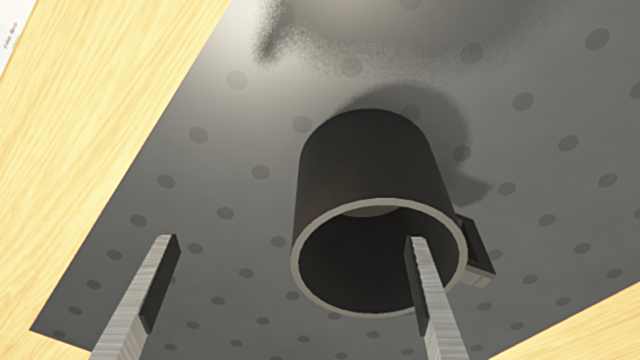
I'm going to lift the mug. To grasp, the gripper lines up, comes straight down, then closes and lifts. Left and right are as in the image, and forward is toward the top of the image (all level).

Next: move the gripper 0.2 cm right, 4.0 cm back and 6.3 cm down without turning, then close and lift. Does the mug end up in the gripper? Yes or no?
Yes

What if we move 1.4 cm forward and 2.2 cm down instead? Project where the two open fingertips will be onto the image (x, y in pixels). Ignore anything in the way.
(188, 167) and (400, 168)

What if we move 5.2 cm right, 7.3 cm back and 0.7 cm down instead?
(336, 350) and (501, 352)

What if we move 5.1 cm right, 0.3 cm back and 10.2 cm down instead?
(332, 106) and (472, 107)

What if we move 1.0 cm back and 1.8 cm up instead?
(169, 310) and (410, 312)

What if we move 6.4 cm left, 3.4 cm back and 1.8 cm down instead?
(51, 268) and (228, 270)

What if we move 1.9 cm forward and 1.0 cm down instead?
(175, 177) and (407, 179)

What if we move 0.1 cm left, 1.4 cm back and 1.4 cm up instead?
(171, 306) and (402, 308)

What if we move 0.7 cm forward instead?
(174, 227) and (407, 229)
